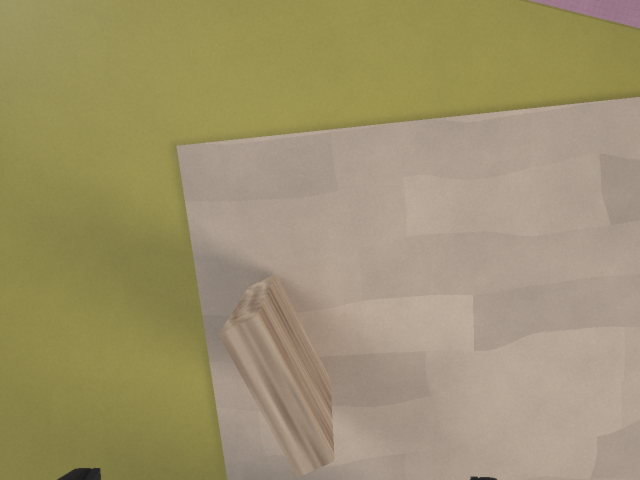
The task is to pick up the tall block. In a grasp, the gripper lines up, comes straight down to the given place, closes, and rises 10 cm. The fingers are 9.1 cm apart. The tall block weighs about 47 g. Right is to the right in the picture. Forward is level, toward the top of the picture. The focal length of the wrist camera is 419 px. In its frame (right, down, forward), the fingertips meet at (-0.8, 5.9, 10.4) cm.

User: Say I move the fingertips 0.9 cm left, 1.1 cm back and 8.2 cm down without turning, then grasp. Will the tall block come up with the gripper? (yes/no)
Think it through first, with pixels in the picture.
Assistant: Open fingertips: (178, 366) and (382, 370)
Their height above the table: 4.6 cm
Way in: clear.
The fingers overlap it by 2.3 cm from their tips.
Width at the pads: 2.2 cm
Once gripped, the pads press on it about 15° from head-on.
Weight: about 47 g
Center of mass: (285, 361), 0.3 cm horizontally from the middle of where it's gripped
The pads can hold that.
Answer: yes
